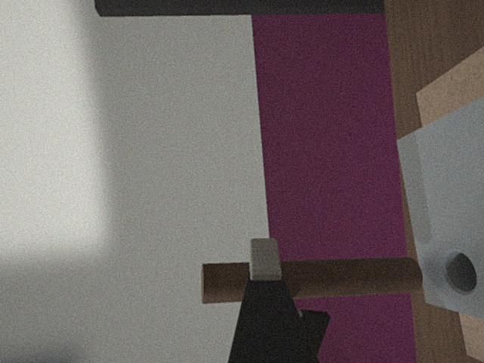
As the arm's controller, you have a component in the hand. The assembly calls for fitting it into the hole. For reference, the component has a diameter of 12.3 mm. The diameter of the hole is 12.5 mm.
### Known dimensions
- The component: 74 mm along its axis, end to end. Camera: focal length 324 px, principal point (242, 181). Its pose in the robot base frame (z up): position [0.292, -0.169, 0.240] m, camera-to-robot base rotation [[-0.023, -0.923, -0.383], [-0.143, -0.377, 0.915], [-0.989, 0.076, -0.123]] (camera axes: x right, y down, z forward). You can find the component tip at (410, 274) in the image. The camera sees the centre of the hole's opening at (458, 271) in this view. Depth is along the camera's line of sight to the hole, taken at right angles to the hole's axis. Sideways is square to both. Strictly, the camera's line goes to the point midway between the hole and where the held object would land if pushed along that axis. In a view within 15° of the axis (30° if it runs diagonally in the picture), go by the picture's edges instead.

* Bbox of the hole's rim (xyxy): [443, 251, 474, 292]
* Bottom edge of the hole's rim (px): (464, 292)
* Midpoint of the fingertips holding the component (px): (261, 271)
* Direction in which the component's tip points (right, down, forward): [0.98, 0.01, 0.18]
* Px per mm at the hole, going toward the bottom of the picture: 3.4
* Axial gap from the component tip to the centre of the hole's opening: 7 mm
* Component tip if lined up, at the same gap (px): (438, 273)
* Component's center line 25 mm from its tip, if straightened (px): (344, 282)
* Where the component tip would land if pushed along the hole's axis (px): (427, 272)
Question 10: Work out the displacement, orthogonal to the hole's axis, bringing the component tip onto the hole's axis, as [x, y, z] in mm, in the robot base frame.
[9.3, -11.7, 0.0]
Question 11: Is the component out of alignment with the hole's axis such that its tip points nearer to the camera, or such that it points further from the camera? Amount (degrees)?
5.0° further
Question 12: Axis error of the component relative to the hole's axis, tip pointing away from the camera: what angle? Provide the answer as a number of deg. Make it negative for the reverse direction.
5.0
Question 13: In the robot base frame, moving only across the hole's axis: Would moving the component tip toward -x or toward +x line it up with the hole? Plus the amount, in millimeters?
9 mm +x
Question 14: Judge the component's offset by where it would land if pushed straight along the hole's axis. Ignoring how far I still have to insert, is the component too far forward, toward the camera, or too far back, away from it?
It's too far back.
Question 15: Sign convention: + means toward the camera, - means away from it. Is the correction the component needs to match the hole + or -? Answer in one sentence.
The correction is +.
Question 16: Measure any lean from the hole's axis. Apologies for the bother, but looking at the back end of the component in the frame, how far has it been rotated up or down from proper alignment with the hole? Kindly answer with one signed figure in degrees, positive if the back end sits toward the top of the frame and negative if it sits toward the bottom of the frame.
+3.6°
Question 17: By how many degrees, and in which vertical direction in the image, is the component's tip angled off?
3.6° down
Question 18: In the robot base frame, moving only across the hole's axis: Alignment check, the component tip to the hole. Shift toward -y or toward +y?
-y
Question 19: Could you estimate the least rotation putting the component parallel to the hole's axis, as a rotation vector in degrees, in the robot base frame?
[-1, -6, 0]
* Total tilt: 6.2°
